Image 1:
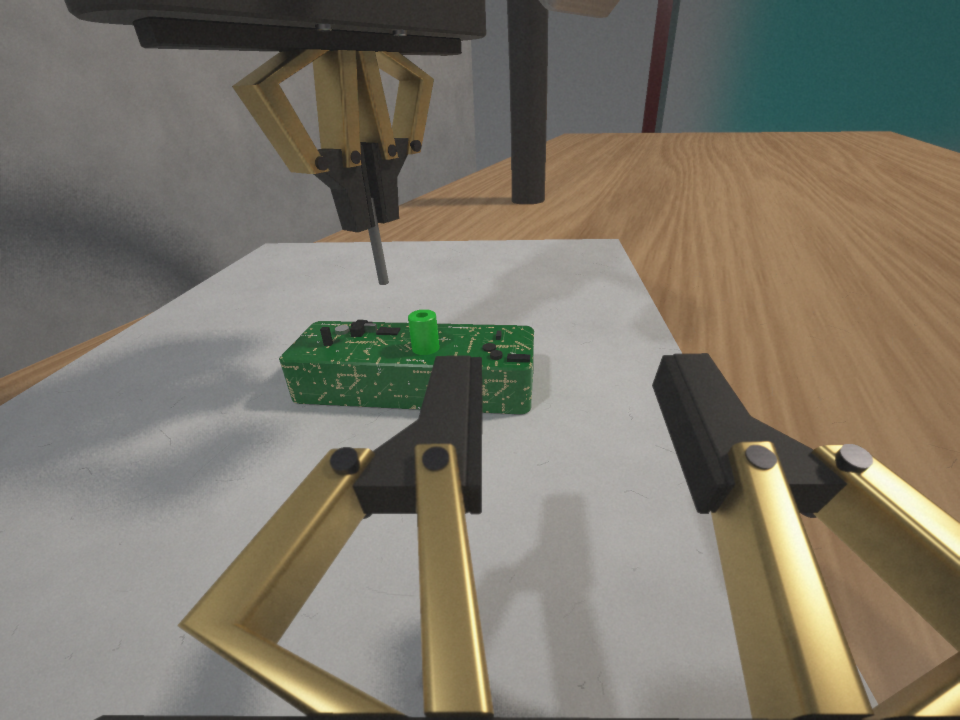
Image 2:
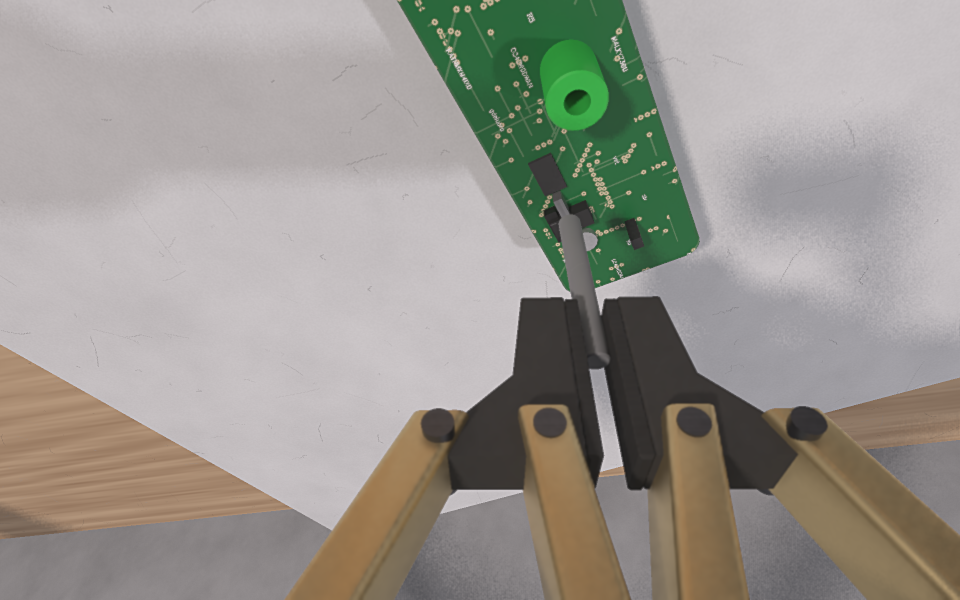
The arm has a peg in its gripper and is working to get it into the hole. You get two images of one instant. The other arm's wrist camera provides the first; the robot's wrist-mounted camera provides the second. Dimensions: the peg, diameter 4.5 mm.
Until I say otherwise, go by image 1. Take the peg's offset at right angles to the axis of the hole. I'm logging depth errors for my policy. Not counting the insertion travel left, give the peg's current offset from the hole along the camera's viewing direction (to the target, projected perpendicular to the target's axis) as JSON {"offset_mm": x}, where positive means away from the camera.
{"offset_mm": 16.0}

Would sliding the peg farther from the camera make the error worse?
Yes

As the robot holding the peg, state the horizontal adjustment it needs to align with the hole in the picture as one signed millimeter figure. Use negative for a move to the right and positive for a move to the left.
-14.5 mm

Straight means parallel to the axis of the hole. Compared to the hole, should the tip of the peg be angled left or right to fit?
Left.

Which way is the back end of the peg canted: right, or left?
It's canted left.
